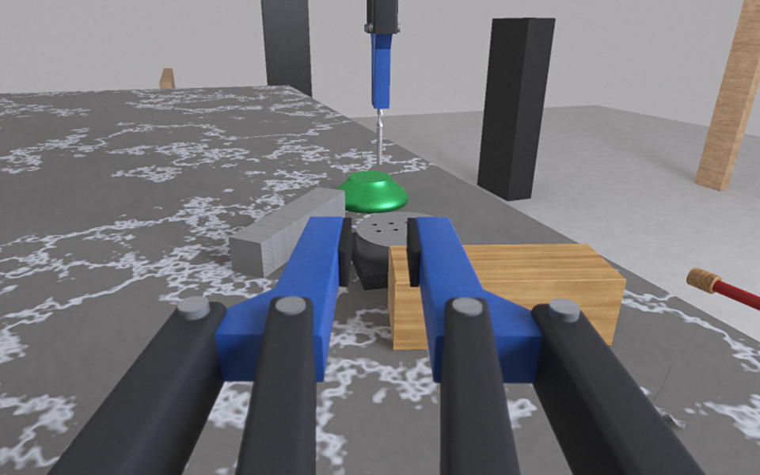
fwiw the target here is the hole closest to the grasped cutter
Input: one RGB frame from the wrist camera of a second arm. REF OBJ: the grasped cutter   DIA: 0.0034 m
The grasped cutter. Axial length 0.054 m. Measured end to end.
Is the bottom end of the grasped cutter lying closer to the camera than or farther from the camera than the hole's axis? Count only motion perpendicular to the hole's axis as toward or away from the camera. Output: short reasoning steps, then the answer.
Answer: Lower end at (379, 164), hole at (378, 231)
Gap along the axis ≈ 44.9 mm
Pushed straight in, it lands at (378, 229)
Its miss has a component of 1.5 px farther from the camera
Scale that way ≈ 0.56 px/mm
Offset = 1.5 / 0.56 = 2.7 mm
So: farther
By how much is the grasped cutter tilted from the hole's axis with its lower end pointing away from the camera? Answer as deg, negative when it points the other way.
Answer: -1
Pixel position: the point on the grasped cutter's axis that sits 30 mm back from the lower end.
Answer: (379, 117)
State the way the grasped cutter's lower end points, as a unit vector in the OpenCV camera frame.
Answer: [-0.01, 0.93, 0.38]
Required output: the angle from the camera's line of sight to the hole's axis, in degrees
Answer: 68°
